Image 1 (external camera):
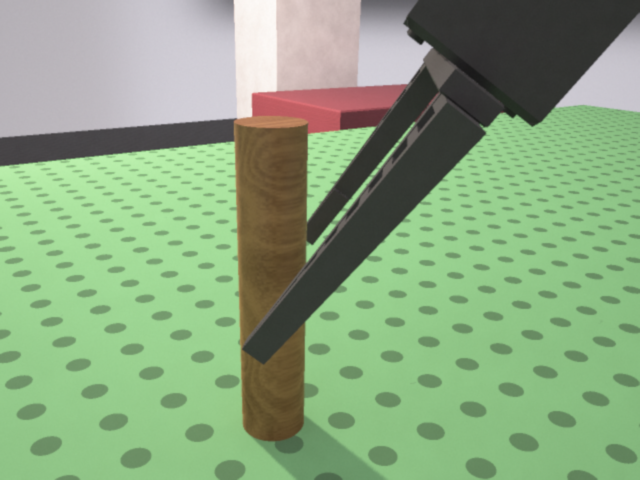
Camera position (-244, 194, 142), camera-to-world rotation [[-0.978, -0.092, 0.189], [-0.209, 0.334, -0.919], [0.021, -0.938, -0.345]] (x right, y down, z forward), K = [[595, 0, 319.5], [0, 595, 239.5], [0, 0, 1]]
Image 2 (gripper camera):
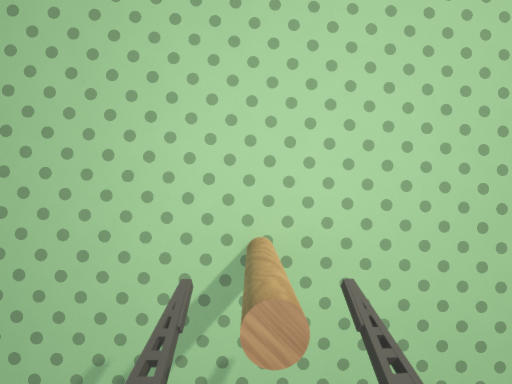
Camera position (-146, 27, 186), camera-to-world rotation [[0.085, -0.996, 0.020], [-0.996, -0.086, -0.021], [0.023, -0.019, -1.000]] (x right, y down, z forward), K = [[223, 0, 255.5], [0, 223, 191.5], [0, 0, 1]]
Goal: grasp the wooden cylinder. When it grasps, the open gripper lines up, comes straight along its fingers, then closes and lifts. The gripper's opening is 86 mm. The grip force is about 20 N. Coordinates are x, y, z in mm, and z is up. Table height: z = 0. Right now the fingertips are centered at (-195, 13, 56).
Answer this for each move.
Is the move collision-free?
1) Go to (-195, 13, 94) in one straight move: Yes
